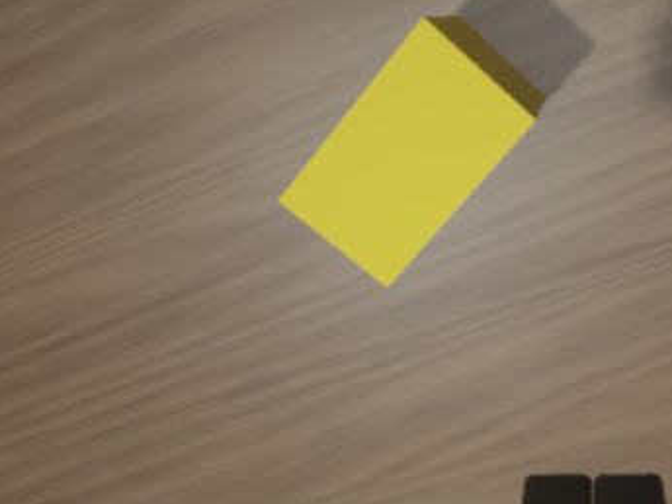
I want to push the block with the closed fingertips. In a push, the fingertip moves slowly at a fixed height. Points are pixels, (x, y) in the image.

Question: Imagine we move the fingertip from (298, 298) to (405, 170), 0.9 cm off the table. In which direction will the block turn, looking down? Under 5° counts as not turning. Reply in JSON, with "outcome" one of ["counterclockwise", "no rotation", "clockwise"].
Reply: {"outcome": "no rotation"}
